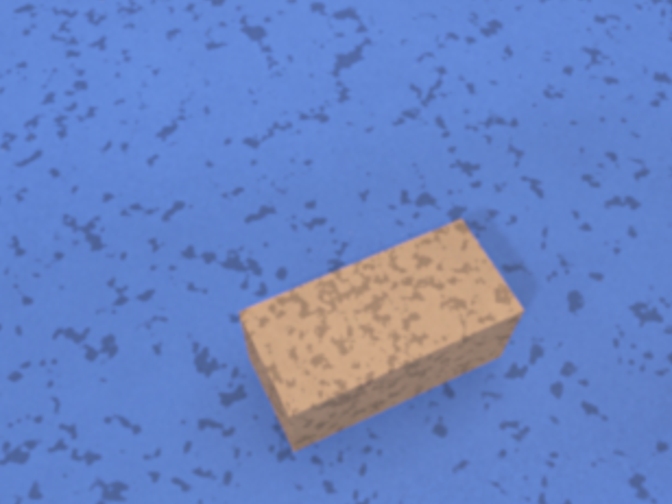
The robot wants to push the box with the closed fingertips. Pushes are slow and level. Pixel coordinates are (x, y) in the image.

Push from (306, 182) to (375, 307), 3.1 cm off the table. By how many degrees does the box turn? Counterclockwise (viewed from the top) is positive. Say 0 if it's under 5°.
0
